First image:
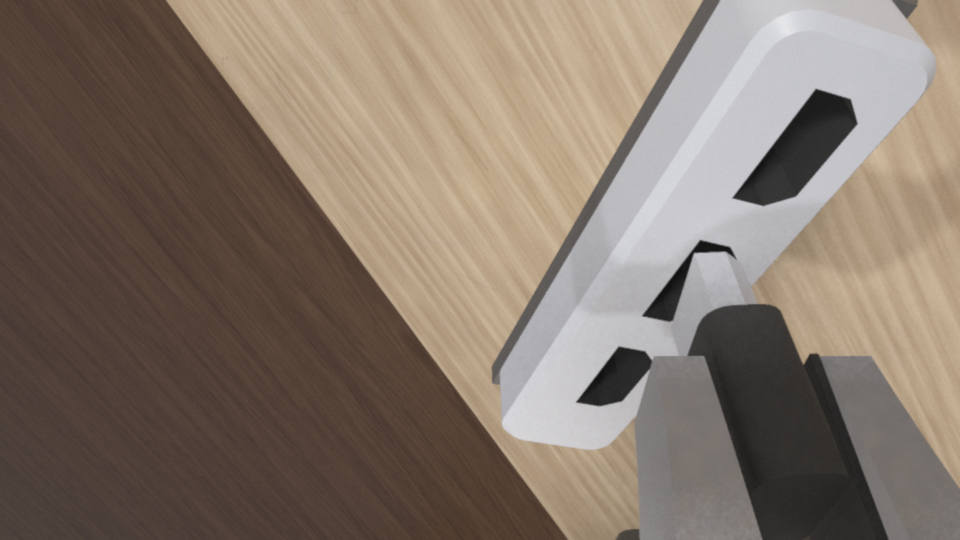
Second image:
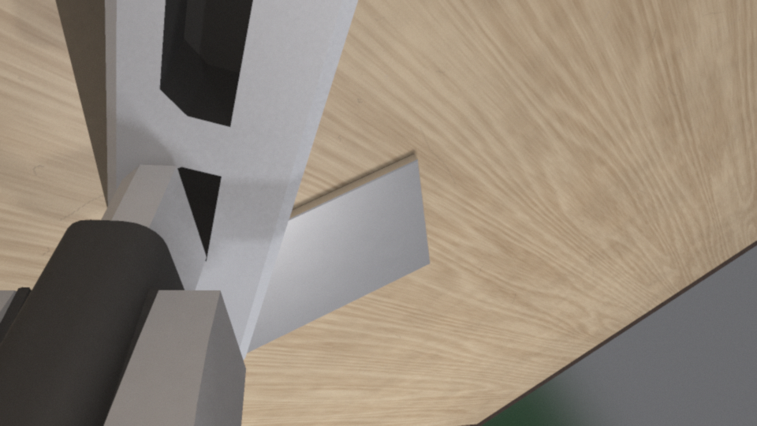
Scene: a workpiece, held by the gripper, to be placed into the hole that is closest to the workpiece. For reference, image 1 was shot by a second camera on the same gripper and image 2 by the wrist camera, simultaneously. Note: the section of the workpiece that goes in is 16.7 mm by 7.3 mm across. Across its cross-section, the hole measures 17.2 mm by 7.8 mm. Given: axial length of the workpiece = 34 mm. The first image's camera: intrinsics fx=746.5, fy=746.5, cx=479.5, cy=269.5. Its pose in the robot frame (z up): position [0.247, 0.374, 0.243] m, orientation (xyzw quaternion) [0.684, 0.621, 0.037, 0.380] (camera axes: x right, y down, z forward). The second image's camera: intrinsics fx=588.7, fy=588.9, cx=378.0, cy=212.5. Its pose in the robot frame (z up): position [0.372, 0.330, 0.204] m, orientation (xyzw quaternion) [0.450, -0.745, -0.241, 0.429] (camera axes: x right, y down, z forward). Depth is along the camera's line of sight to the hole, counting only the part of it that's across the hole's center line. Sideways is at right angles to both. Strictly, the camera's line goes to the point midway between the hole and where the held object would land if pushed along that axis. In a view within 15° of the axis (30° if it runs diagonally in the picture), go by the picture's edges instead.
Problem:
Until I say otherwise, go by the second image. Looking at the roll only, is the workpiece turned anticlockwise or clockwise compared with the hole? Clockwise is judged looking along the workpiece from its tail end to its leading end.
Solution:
Anticlockwise
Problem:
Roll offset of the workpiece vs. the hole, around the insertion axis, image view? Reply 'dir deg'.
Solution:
ccw 18
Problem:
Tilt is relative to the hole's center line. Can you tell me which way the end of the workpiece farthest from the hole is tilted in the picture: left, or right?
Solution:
Left
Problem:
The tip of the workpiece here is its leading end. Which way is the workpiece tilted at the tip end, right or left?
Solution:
Right
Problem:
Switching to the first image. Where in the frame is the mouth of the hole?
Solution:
(693,285)
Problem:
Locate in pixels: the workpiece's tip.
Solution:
(706,290)
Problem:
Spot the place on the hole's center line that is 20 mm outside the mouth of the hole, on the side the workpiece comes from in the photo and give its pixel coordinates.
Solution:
(726,404)
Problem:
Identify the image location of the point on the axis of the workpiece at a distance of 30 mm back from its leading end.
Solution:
(772,483)
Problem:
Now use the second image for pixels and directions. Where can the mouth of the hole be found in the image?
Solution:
(183,215)
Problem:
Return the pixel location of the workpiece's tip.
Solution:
(165,212)
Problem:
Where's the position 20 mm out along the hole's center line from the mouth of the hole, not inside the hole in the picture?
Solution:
(136,352)
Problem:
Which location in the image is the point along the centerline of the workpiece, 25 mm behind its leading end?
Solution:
(86,394)
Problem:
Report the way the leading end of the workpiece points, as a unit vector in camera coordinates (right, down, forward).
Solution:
[0.06, -0.72, 0.69]
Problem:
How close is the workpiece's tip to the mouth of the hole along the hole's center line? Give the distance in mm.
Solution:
0.3 mm
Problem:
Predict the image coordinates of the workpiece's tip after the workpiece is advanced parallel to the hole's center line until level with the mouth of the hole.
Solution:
(165,210)
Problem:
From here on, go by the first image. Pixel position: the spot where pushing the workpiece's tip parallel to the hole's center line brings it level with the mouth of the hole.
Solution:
(705,288)
